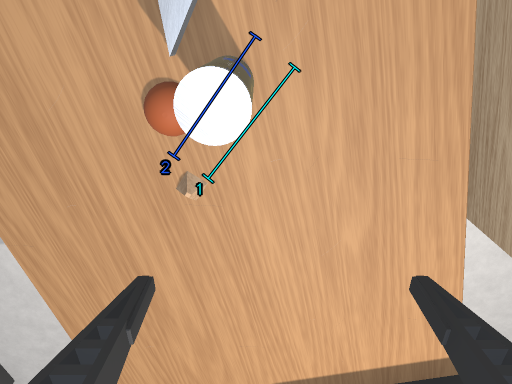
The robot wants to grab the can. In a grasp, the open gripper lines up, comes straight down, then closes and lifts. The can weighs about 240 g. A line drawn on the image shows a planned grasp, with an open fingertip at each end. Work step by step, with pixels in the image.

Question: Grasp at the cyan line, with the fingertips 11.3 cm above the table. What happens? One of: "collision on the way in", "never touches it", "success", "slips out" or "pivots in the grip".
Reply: Open fingertips: (208, 178) and (294, 67)
Way in: clear.
The fingers overlap it by 2.1 cm from their tips.
They meet a corner or a slope.
That's too steep for friction to hold.
Answer: slips out
